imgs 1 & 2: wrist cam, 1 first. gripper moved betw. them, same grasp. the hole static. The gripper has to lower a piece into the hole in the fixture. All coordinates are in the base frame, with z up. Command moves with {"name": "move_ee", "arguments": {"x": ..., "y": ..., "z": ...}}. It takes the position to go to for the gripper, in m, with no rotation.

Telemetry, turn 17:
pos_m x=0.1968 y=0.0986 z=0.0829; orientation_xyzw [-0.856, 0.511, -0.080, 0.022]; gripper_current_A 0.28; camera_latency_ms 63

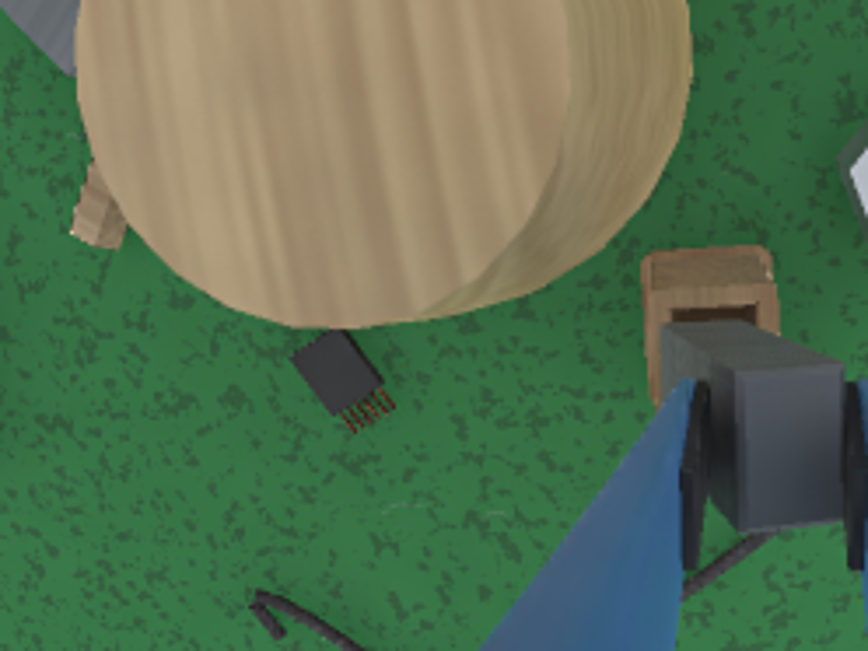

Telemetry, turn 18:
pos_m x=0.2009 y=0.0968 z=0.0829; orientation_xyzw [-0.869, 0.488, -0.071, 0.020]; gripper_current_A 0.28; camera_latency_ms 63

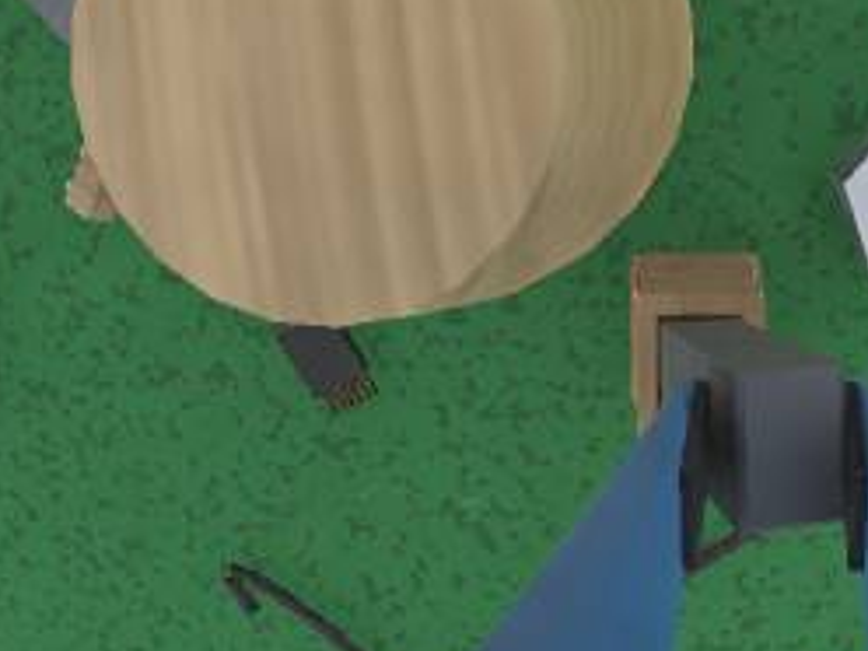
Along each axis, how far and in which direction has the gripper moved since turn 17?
x=0.0041 y=-0.0018 z=0.0000
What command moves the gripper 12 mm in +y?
{"name": "move_ee", "arguments": {"x": 0.2009, "y": 0.1088, "z": 0.0829}}
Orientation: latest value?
[-0.869, 0.488, -0.071, 0.020]
